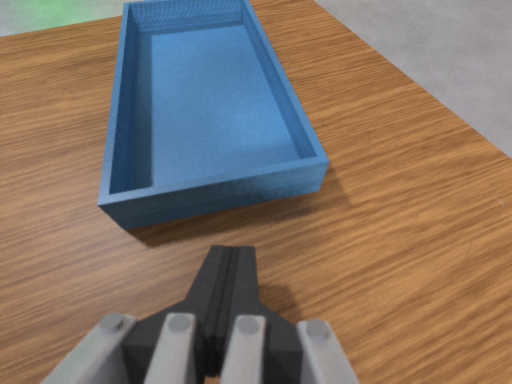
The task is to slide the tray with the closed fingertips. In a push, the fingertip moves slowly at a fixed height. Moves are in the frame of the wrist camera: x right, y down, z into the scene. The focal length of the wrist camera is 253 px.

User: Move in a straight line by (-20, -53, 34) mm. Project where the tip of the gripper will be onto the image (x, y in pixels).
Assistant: (200, 139)

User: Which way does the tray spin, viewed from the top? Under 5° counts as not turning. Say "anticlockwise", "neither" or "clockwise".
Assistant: neither
